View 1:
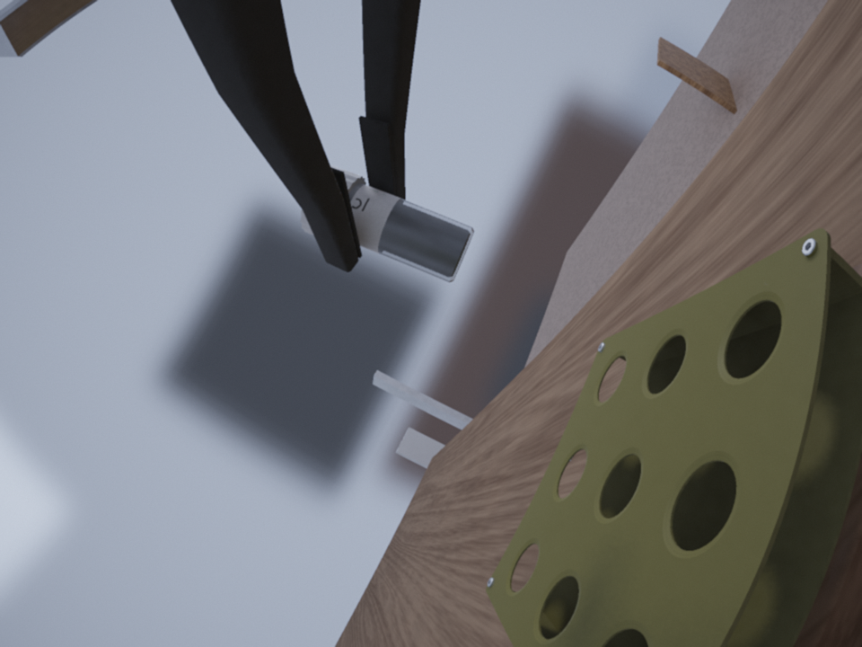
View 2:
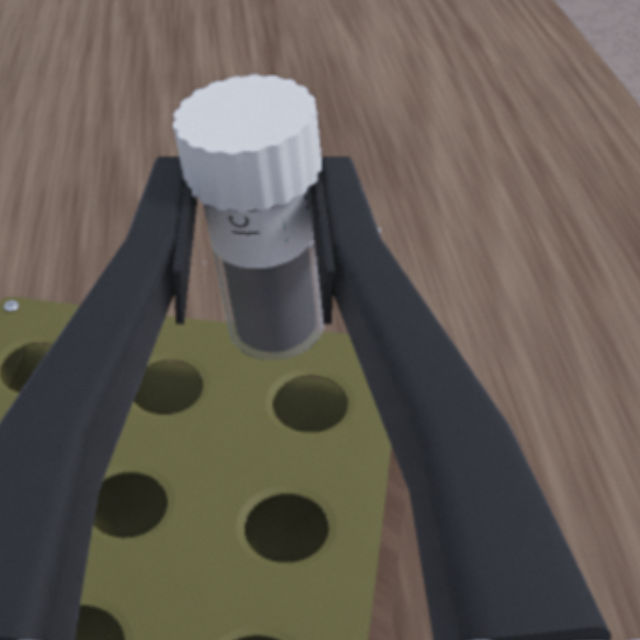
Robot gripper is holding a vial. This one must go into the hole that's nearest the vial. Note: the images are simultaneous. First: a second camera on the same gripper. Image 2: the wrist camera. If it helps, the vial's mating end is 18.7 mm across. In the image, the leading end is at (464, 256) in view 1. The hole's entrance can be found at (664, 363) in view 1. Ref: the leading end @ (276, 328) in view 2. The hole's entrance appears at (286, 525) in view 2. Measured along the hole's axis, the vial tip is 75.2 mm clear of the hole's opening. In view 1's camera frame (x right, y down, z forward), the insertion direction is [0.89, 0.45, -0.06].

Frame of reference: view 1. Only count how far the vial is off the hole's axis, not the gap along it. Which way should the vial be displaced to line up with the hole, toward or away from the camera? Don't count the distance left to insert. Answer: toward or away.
away

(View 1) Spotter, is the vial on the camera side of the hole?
Yes

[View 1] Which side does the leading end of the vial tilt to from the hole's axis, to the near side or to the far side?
Far side
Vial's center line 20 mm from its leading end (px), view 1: (404, 231)
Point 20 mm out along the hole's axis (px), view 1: (616, 336)
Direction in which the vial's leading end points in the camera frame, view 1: [0.92, 0.39, -0.03]
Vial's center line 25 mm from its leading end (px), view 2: (262, 232)
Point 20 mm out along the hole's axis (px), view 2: (284, 483)
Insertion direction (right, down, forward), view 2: [0.05, 0.83, 0.56]
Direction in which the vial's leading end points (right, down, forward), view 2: [0.12, 0.82, 0.55]
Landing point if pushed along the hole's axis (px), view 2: (284, 528)
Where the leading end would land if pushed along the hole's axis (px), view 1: (665, 363)

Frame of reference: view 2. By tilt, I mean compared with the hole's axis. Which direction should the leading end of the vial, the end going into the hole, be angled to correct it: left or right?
left
